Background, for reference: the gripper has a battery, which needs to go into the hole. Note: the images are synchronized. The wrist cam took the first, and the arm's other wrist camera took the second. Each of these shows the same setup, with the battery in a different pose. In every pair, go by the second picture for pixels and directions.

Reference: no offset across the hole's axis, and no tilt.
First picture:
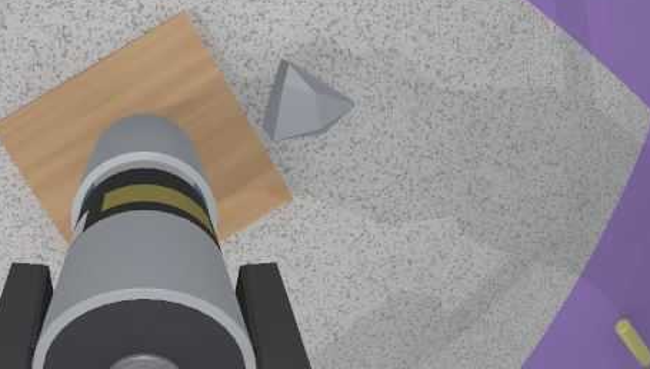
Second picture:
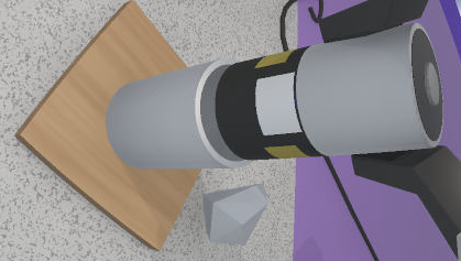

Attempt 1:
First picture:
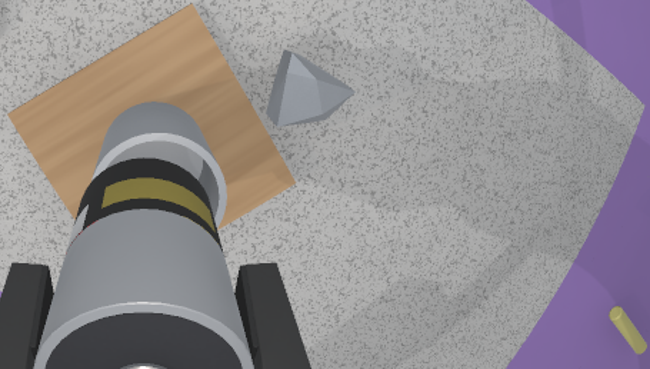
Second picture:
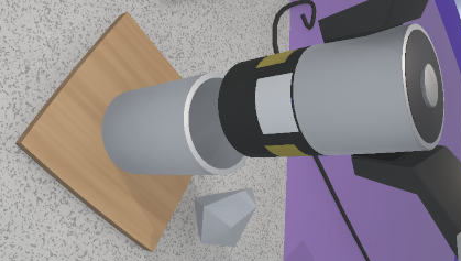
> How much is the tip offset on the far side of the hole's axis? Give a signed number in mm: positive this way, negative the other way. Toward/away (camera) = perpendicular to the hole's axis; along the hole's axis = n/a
-1
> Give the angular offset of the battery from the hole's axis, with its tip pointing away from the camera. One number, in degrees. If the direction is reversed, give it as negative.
4.3
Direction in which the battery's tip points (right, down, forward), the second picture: [-0.74, 0.13, 0.66]

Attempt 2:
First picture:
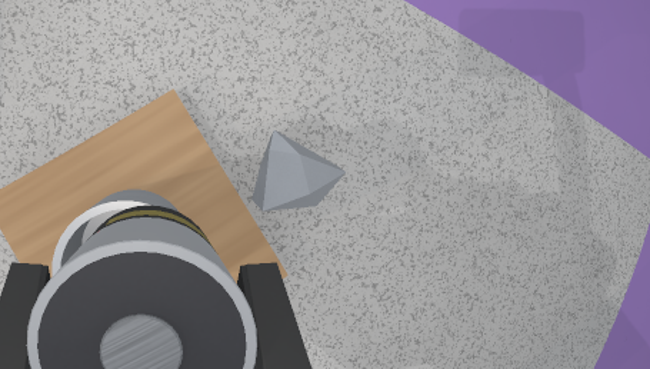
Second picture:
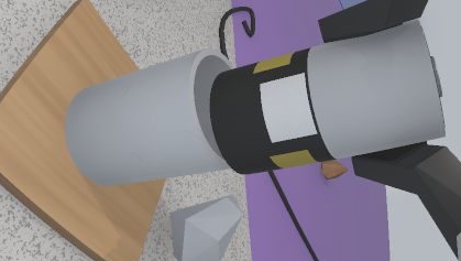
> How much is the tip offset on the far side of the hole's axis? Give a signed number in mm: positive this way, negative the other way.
2
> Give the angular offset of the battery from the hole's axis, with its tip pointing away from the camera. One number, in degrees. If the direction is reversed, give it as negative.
-0.1
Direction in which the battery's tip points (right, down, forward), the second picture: [-0.90, 0.23, 0.38]

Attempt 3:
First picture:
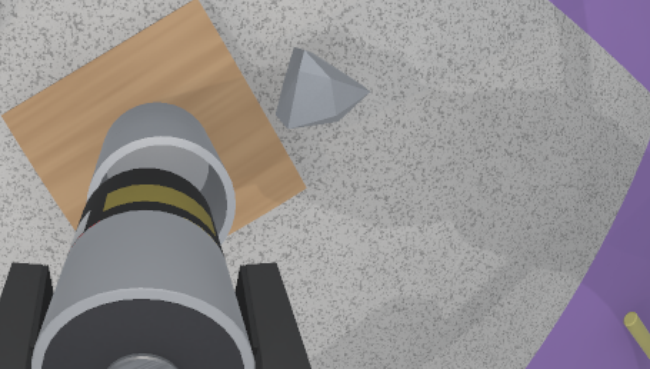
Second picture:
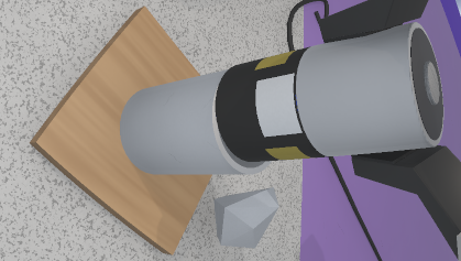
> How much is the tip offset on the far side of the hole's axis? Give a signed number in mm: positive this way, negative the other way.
-5
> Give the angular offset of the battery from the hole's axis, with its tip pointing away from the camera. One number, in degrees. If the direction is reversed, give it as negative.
0.2
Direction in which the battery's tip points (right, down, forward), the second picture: [-0.78, 0.15, 0.61]

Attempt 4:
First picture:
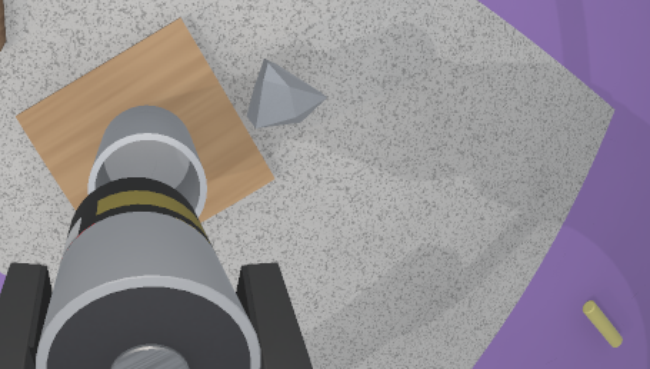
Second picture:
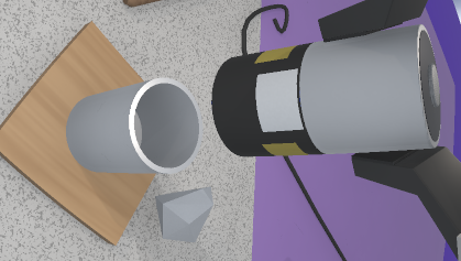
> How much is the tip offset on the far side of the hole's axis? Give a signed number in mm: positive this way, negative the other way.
-1
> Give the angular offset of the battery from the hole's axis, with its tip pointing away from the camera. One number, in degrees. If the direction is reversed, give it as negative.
-4.4
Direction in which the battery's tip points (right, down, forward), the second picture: [-0.83, 0.11, 0.54]
